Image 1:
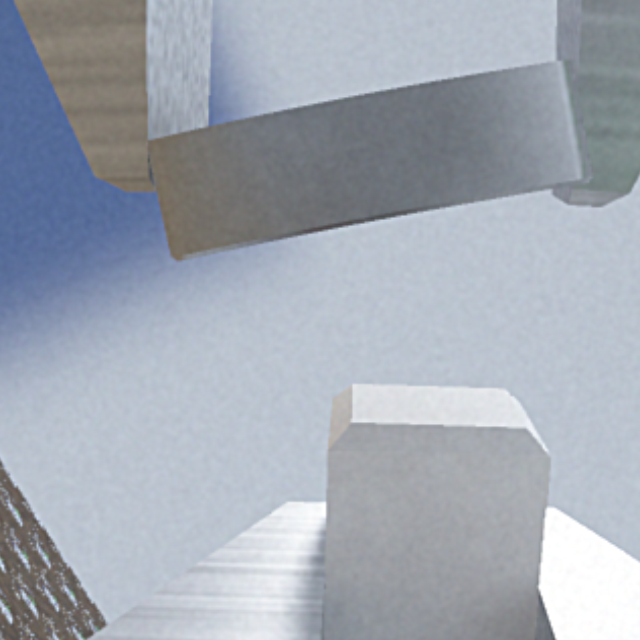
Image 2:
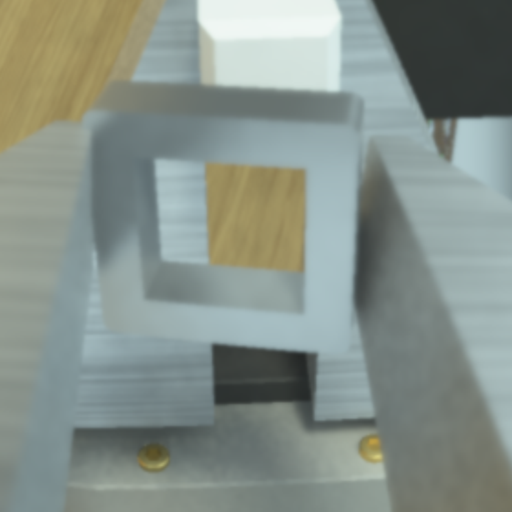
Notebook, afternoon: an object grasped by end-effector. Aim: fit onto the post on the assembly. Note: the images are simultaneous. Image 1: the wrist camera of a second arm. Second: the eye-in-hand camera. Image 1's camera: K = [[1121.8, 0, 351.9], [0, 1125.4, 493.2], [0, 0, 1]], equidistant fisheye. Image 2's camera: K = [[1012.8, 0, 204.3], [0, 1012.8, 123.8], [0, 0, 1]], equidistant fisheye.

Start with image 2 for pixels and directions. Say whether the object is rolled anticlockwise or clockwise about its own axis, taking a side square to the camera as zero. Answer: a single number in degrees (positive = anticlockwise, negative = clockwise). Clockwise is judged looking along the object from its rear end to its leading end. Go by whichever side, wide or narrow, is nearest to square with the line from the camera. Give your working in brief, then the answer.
Across its leading end, its midline runs from (114, 191) to (360, 208)
Square to the camera, that would run from (117, 156) to (352, 243)
So it's rolled about 19° anticlockwise
Answer: 19
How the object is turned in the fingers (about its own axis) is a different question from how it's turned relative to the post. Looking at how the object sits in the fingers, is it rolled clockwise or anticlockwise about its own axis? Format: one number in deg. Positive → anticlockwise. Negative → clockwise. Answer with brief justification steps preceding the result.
Across its leading end, its midline runs from (114, 191) to (360, 208)
Square in the fingers, that would run from (113, 180) to (359, 219)
So it's rolled about 6° anticlockwise
Answer: 6
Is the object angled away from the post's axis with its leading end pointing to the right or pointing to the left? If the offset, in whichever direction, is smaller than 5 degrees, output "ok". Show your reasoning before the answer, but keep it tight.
Leading end at (234, 200)
10 mm back along its center line: (214, 256)
If it were straight, that would be at (239, 257)
The difference has a component of 24.7 px to the left
At about 11.31 px/mm, that's 24.7 / 11.31 = 2.2 mm
Its rear end leans asin(2.2 / 10) = 13° that way, so its leading end points to the right
Answer: right
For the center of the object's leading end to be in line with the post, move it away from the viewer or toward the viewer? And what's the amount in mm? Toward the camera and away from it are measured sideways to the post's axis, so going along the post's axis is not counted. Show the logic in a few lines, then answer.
Image 2: leading end at (234, 200), post at (271, 89)
Image 1: leading end at (378, 207), post at (434, 404)
Let g be the gap along the axis, d the offset away from image 2's camera, and s the offset to the right in image 2
s ≈ -5.1 mm
In image 2 it looks 9.9 mm out along the axis: 0.41 g + 0.91 d + 0.05 s = 9.9
In image 1 it looks 12.8 mm out along the axis: 0.97 g - 0.23 d + 0.04 s = 12.8
Solving: g = 14.5 mm, d = 4.6 mm
Answer: toward, 4.6 mm
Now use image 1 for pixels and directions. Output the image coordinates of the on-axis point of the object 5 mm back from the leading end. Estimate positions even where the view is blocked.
(363, 133)
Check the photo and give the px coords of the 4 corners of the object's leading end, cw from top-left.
(168, 264), (219, 230), (530, 170), (597, 182)
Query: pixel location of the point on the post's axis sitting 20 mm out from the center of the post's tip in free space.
(445, 127)
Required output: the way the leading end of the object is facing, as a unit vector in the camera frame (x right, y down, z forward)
[0.19, 0.93, 0.30]
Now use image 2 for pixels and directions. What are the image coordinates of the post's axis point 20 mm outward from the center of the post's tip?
(287, 180)
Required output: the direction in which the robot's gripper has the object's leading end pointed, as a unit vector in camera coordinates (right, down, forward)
[0.21, -0.43, 0.88]
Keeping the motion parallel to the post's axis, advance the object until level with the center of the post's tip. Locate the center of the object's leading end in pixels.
(229, 133)
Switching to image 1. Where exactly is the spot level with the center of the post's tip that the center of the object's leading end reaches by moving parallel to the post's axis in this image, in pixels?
(371, 419)
